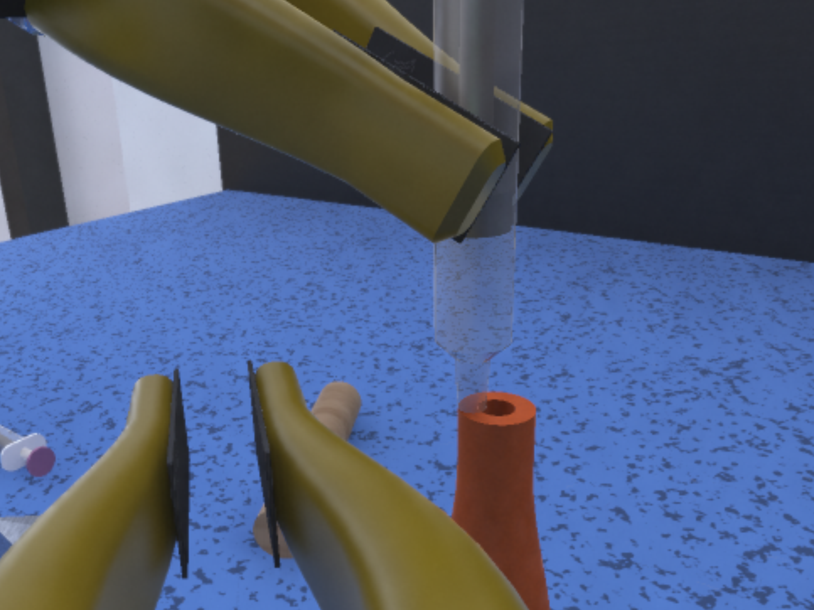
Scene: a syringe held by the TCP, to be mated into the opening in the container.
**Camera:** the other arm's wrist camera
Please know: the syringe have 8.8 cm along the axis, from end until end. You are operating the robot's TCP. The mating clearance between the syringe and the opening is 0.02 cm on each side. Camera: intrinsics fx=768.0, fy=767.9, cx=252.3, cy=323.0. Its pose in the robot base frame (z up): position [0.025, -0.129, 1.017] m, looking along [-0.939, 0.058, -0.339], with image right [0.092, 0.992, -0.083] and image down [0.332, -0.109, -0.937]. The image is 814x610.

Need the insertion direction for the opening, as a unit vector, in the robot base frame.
[0.00, 0.00, -1.00]
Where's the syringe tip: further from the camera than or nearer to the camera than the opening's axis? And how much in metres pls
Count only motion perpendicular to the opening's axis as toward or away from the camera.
0.0012 m nearer
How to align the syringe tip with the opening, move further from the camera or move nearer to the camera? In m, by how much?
0.0012 m further
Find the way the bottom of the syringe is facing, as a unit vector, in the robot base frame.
[0.00, 0.00, -1.00]
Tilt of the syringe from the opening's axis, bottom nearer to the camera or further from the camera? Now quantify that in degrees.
0 deg
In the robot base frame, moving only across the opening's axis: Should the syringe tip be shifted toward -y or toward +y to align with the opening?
+y
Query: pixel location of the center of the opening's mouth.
(496, 407)
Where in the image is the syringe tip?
(471, 407)
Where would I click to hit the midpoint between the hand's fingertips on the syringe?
(506, 187)
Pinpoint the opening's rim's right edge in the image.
(515, 408)
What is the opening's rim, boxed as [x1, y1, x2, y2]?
[477, 399, 515, 415]
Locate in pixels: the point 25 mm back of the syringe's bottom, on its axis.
(474, 258)
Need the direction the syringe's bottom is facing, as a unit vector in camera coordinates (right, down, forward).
[0.08, 0.94, 0.34]
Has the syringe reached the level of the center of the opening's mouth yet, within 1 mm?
Yes
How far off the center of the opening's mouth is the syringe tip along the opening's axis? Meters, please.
0.0005 m
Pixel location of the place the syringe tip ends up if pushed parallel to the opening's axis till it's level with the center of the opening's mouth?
(471, 409)
